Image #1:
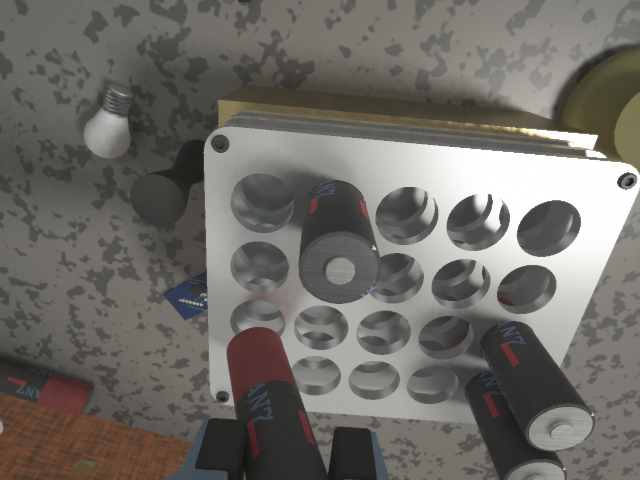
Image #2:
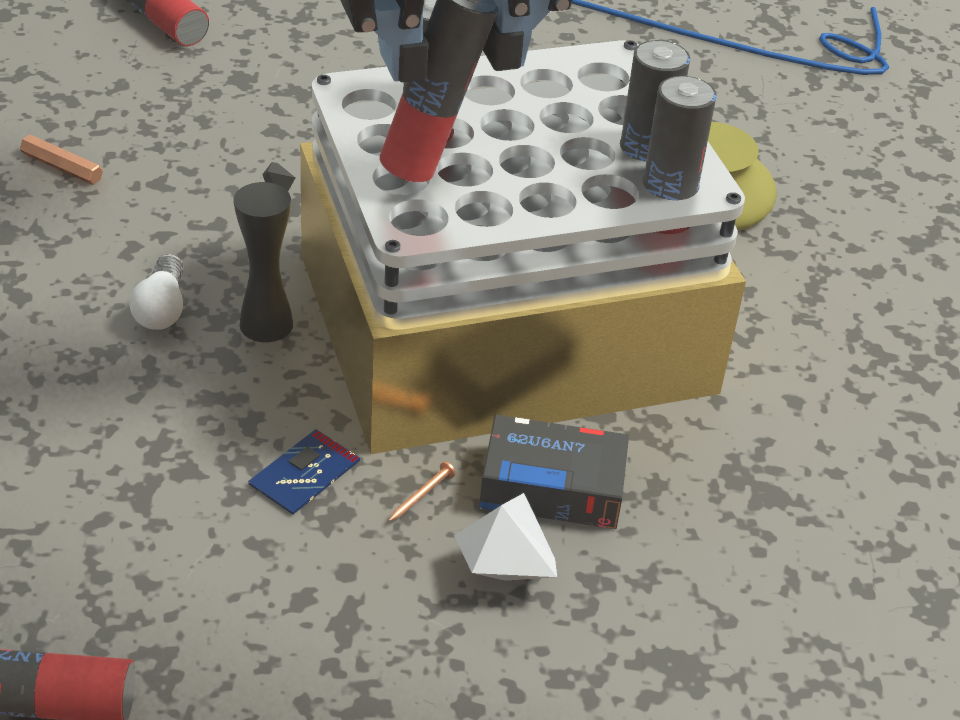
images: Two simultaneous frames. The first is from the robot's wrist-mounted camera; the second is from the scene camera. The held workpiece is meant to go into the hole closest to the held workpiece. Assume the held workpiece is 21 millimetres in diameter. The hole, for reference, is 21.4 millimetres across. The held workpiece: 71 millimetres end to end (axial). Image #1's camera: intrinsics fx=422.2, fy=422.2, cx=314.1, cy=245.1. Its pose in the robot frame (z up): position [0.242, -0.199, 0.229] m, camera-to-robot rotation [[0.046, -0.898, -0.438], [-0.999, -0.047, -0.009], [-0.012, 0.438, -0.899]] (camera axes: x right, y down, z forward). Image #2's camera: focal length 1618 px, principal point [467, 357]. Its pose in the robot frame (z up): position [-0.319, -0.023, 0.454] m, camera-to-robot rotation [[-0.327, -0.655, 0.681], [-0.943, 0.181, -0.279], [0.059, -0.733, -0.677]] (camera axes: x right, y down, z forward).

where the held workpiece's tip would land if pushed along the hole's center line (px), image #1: [257, 334]
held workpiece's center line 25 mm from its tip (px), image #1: [267, 398]
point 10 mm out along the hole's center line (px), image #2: [402, 155]
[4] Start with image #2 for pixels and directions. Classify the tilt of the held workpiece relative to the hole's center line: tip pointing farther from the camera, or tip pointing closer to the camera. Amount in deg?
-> 6° closer
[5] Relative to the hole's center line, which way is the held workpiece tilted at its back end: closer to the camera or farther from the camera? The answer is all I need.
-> farther
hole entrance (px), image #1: [257, 323]
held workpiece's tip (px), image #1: [254, 349]
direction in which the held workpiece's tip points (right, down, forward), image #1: [-0.28, -0.43, 0.86]
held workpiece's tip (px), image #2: [406, 166]
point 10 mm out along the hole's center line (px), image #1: [254, 339]
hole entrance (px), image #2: [401, 177]
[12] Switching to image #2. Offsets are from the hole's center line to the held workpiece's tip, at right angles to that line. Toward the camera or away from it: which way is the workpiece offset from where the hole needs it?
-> Toward
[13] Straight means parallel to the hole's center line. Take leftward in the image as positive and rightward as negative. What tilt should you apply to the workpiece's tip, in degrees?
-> -16°
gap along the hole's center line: 9.0 mm
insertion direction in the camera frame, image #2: [-0.06, 0.73, 0.68]
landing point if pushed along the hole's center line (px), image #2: [405, 185]
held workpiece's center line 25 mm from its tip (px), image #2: [428, 108]
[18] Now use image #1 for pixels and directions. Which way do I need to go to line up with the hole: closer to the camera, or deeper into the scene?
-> Closer to the camera.
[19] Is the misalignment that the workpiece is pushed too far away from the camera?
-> Yes
